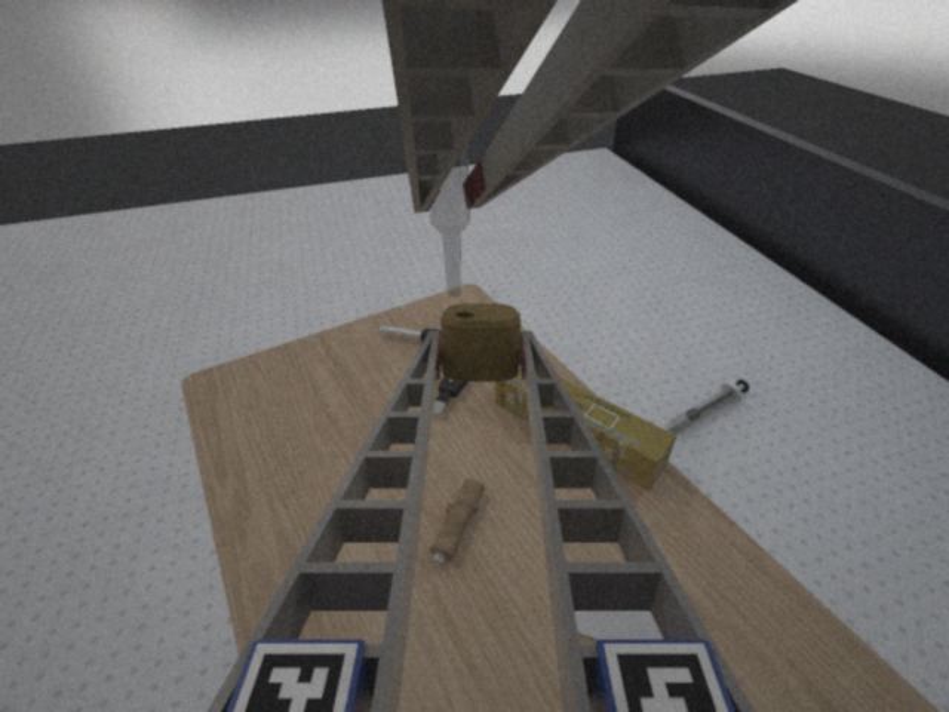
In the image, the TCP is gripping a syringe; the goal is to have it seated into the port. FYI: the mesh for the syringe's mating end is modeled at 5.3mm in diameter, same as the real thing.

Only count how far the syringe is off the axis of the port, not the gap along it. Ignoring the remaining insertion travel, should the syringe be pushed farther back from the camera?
Yes.
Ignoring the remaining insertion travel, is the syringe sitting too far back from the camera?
No.
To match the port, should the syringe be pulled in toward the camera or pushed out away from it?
Pushed out
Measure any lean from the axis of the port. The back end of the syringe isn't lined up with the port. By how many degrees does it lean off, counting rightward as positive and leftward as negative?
-1.7°
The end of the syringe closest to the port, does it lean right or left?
It leans right.
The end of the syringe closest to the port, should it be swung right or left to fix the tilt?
It should be swung left.
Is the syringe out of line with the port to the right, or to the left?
left
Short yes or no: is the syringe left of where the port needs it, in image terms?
Yes
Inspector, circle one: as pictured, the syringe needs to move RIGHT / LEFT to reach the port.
Right
